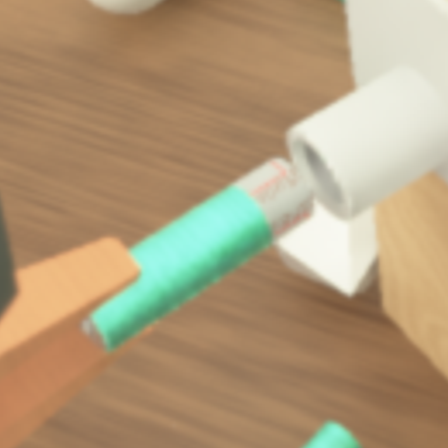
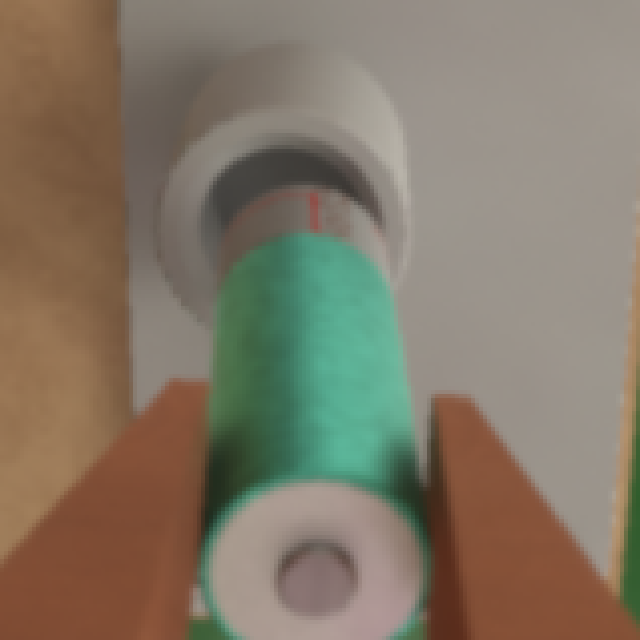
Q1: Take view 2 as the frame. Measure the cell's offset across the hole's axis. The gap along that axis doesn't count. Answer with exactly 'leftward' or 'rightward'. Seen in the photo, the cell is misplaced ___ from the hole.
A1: rightward
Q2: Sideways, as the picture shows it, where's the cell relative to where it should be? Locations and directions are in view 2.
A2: Too far right
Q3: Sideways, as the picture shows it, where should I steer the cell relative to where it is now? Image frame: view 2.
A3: Further left
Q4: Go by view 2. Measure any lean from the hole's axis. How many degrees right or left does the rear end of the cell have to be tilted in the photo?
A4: 3° left.
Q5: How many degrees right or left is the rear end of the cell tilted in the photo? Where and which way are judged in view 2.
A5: 3° right.
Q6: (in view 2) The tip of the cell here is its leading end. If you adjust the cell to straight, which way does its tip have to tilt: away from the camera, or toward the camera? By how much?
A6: Away from the camera, 4 degrees
